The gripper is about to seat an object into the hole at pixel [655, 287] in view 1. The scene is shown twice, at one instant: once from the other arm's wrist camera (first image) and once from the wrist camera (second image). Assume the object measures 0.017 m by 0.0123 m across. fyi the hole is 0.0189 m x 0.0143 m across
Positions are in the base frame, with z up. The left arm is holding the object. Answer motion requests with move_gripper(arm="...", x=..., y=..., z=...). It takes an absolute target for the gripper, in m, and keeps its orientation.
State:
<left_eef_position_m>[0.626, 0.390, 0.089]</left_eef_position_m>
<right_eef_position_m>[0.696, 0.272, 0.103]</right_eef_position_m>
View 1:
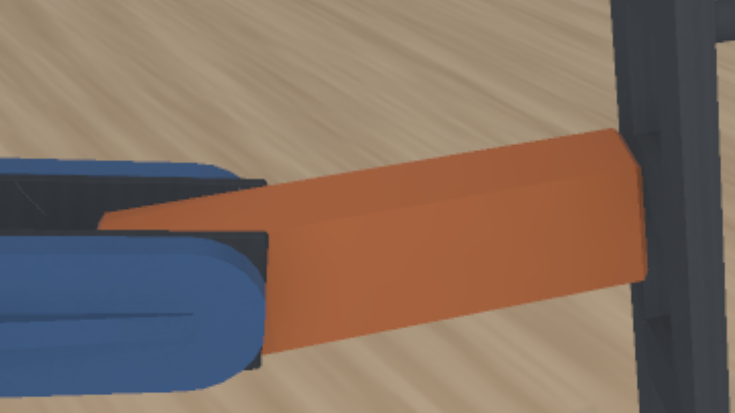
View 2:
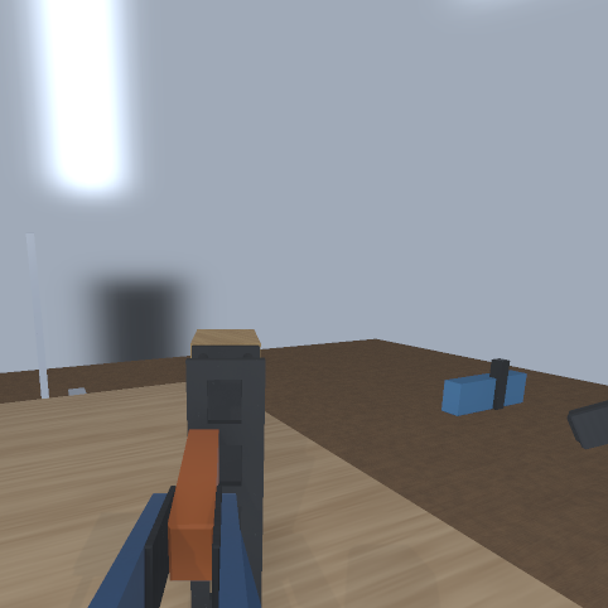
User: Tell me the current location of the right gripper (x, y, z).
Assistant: [0.696, 0.272, 0.103]
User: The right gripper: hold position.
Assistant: move_gripper(arm="right", x=0.696, y=0.272, z=0.103)
